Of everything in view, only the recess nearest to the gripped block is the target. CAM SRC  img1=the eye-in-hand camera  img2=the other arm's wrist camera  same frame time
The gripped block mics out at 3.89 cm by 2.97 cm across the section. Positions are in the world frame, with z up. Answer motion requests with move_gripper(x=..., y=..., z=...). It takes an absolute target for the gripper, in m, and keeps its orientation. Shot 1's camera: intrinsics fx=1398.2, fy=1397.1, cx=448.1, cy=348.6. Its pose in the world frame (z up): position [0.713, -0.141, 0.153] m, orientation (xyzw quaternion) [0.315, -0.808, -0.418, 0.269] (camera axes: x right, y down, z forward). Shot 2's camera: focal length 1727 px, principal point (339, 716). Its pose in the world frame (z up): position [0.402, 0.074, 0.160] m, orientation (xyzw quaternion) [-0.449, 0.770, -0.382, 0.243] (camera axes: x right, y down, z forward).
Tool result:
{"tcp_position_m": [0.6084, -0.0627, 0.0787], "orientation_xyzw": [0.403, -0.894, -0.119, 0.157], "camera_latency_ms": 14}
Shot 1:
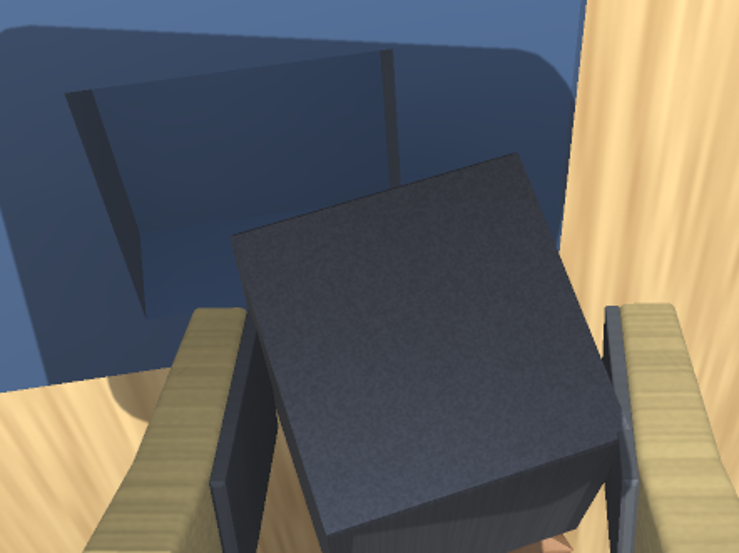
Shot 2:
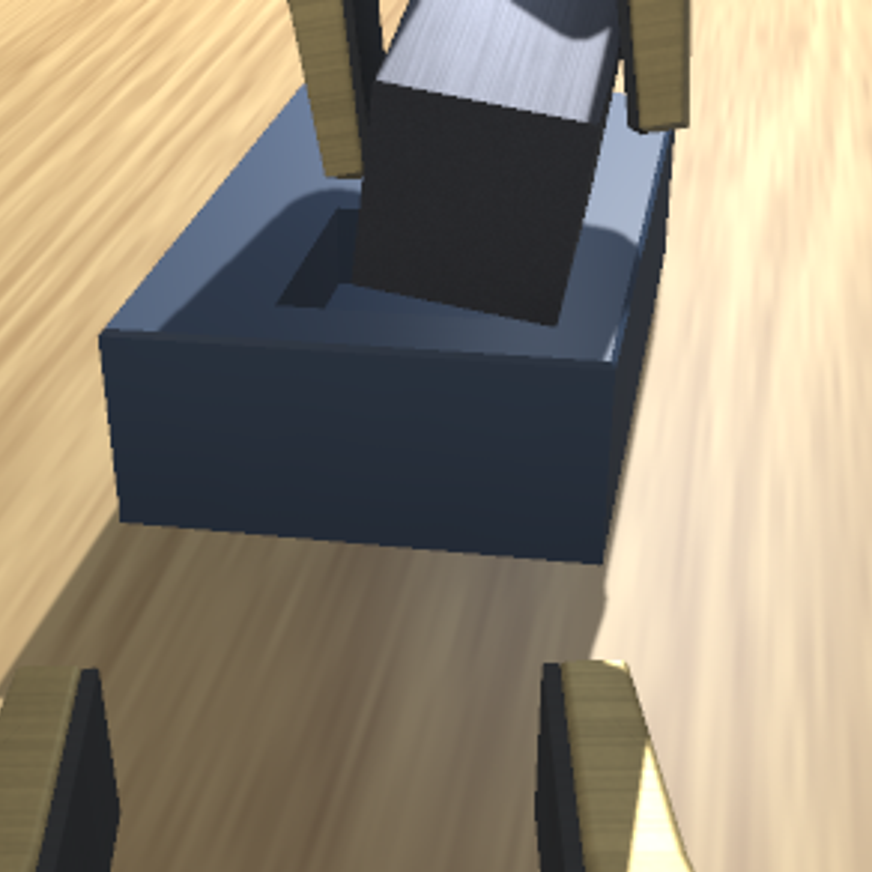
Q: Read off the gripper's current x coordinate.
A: 0.6084 m
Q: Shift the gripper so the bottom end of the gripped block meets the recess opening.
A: move_gripper(x=0.6209, y=-0.0580, z=0.0714)
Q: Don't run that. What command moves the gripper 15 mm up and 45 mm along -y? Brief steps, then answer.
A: Now at [0.6084, -0.0627, 0.0787]
Move by [0.0000, -0.0450, 0.0150]
x: 0.6084 + 0.0000 = 0.6084
y: -0.0627 - 0.0450 = -0.1077
z: 0.0787 + 0.0150 = 0.0937
Final answer: move_gripper(x=0.6084, y=-0.1077, z=0.0937)
